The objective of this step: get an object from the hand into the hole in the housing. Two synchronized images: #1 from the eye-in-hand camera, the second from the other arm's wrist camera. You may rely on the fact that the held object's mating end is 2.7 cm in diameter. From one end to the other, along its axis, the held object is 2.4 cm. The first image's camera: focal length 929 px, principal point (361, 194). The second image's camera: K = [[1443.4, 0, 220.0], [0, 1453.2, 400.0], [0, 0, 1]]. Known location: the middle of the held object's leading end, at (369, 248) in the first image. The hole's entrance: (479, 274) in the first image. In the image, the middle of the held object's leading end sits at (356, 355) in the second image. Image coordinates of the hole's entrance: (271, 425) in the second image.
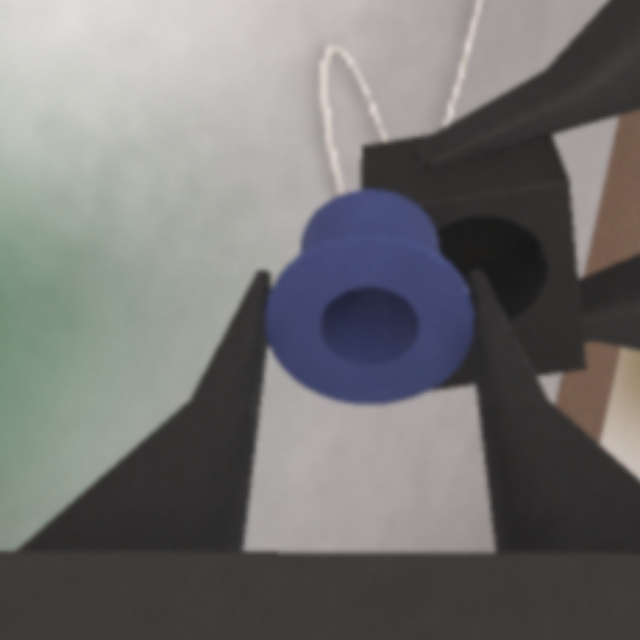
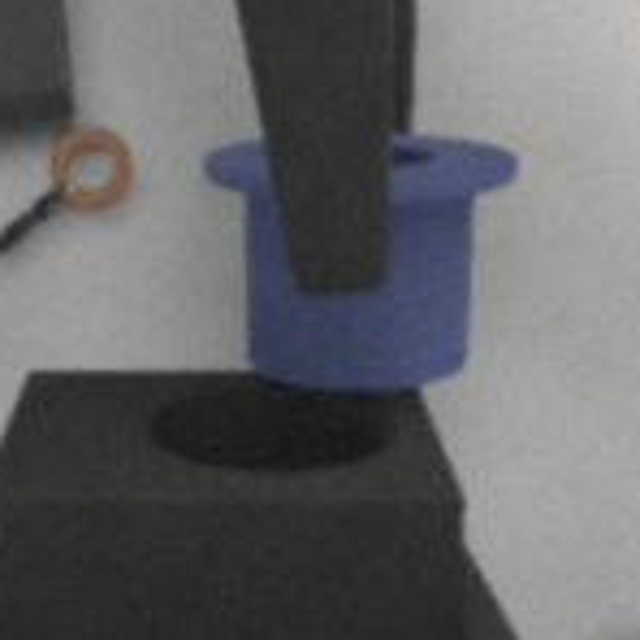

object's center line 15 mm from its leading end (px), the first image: (369, 294)
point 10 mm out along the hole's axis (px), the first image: (484, 303)
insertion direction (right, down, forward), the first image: [0.01, -0.50, 0.87]
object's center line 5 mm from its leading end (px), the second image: (357, 316)
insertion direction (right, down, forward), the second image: [0.00, 0.95, 0.32]
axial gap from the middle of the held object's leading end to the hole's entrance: 2 mm
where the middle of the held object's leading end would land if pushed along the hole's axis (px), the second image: (356, 369)
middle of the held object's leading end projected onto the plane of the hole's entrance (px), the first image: (369, 244)

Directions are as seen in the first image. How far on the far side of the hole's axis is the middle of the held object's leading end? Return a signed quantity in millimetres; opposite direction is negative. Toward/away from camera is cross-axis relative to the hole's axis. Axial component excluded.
-9

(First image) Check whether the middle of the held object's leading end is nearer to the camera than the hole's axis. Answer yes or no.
yes

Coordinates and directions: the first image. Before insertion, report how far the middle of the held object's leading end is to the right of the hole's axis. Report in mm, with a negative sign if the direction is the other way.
-21

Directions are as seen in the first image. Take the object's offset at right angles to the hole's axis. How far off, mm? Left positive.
21 mm

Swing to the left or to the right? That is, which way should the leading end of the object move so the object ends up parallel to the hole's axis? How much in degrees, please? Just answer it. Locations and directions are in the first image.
0°
